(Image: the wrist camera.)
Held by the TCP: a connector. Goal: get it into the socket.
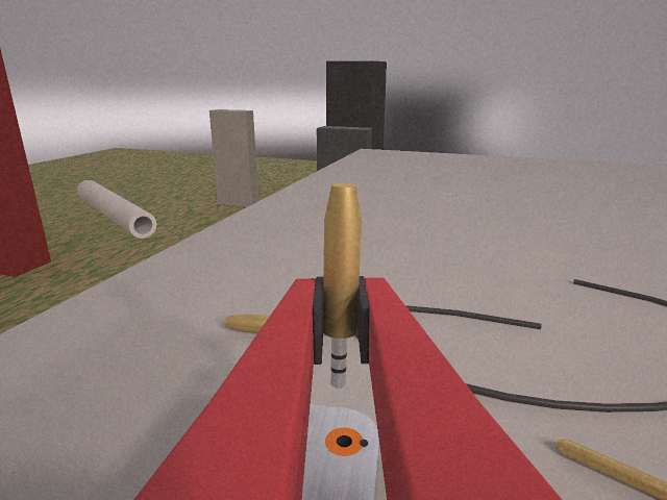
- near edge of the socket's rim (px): (344, 447)
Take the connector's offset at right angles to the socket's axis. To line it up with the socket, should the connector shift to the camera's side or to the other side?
the camera's side
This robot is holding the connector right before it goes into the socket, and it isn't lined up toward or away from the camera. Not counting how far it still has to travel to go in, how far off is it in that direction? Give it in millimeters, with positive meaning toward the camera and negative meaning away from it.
-2 mm
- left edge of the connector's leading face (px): (332, 385)
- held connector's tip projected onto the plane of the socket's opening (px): (337, 436)
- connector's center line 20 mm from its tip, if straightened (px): (338, 308)
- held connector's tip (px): (338, 385)
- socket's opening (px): (344, 441)
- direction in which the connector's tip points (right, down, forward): [-0.02, 0.96, 0.29]
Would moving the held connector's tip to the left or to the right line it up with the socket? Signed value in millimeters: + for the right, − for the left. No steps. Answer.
2
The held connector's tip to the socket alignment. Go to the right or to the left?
right
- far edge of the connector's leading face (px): (338, 382)
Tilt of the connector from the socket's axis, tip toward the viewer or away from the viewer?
toward
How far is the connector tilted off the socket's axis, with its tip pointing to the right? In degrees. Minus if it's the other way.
-1
